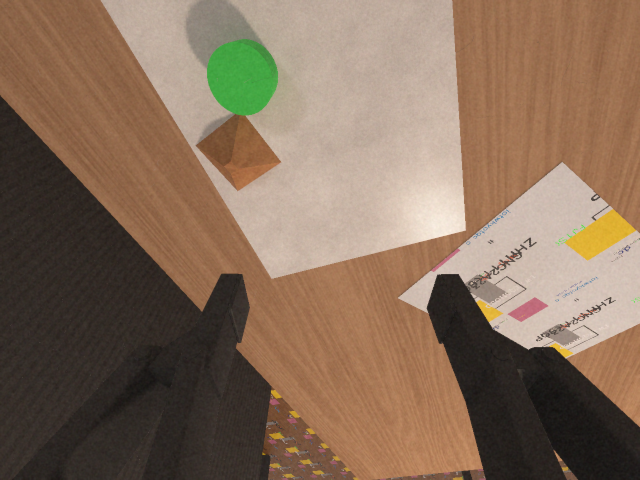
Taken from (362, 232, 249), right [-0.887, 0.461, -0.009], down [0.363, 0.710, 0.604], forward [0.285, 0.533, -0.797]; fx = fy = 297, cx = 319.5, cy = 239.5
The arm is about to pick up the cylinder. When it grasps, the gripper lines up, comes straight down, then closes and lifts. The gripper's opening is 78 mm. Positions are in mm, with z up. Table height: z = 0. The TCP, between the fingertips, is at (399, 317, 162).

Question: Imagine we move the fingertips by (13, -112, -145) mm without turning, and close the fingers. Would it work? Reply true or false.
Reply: false

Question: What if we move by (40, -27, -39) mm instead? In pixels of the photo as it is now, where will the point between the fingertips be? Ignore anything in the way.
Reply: (243, 227)

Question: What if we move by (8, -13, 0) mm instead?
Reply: (306, 278)

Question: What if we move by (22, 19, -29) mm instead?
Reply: (315, 285)

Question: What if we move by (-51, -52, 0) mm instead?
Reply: (425, 119)
